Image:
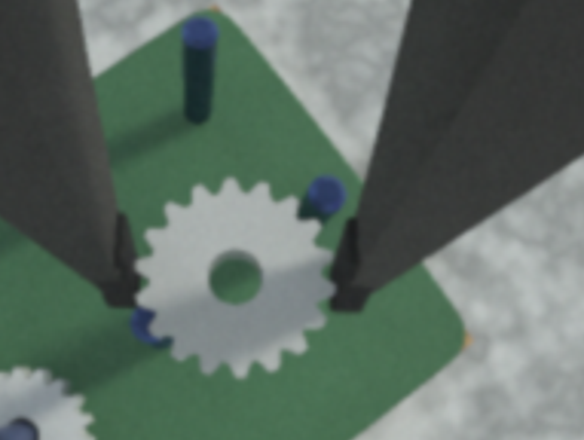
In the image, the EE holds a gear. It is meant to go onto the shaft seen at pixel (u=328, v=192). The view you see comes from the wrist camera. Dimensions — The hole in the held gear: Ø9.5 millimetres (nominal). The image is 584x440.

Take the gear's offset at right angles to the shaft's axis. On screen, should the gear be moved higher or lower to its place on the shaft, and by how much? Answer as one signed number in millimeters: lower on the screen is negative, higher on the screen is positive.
+19 mm

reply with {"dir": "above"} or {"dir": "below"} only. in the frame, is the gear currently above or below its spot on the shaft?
{"dir": "below"}

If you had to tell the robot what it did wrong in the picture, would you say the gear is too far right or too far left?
I'd say it's too far left.

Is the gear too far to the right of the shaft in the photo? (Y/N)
N

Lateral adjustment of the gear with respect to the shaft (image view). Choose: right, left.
Right
